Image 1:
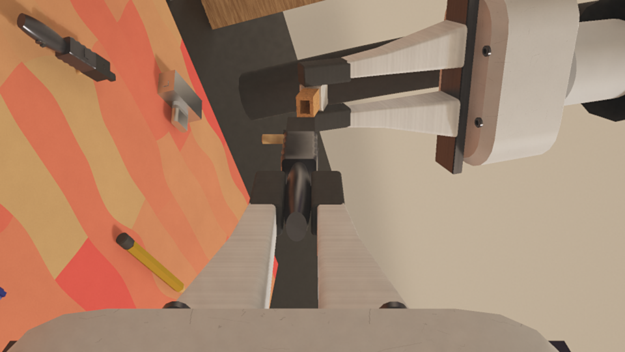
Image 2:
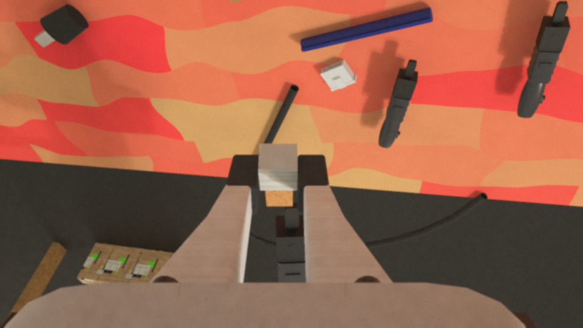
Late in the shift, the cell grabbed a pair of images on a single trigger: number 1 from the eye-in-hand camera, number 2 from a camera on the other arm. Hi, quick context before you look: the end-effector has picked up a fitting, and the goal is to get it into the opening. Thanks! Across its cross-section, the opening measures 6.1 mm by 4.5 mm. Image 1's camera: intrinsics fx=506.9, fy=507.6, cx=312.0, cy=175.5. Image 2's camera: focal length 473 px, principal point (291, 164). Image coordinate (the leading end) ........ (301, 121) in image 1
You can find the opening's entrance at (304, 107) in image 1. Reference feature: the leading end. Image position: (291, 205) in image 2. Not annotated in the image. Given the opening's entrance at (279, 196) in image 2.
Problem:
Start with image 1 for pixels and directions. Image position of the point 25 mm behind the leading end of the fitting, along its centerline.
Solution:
(300, 144)

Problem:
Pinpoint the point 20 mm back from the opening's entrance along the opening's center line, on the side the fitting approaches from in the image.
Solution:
(293, 122)

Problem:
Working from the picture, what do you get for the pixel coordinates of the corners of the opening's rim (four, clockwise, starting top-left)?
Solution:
(299, 100), (309, 100), (310, 114), (300, 113)

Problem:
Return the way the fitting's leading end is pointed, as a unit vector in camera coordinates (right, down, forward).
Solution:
[0.00, -0.44, 0.90]

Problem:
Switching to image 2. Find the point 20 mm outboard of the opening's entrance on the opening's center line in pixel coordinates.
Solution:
(280, 222)

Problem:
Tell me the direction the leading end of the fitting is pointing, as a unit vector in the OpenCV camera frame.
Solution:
[-0.01, -0.72, -0.70]

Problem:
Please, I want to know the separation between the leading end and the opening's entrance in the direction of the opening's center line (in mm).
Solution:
6.5 mm

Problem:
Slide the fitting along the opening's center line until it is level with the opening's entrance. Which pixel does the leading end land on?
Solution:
(291, 196)

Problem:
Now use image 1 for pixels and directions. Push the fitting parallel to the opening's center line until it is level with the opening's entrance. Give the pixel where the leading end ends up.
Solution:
(305, 116)

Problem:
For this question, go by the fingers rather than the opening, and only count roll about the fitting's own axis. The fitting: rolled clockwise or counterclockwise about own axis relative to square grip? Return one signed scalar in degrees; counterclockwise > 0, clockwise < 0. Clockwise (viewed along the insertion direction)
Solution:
0

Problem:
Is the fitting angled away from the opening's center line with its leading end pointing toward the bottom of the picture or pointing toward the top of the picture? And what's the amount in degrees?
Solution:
0°

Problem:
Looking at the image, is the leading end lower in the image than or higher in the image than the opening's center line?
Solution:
lower

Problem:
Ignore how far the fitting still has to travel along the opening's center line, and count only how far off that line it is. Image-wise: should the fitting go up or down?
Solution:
Up

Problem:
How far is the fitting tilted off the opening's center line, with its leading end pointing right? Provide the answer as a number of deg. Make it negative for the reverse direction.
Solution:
-12
